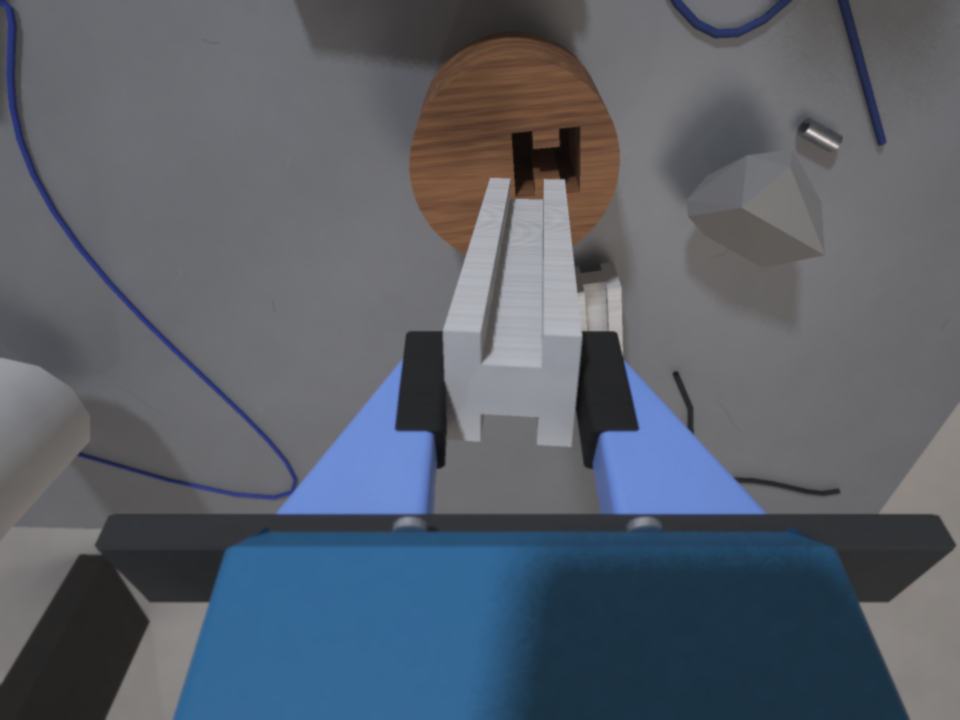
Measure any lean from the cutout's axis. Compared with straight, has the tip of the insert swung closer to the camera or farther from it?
farther

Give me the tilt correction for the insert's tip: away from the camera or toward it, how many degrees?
Toward the camera, 9.0°

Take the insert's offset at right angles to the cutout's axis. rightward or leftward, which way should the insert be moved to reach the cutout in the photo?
rightward

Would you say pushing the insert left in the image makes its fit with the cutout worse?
Yes

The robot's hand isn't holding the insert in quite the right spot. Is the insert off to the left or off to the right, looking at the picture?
It's off to the left.

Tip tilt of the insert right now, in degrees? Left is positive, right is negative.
-2.8°

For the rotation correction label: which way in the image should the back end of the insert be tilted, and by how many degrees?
Right, 2.8°

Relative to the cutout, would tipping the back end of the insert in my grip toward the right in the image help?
Yes

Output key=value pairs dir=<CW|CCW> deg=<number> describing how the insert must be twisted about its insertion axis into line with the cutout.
dir=CCW deg=5.1

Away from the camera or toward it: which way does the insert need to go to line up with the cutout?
toward

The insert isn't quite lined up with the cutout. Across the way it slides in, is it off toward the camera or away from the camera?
away
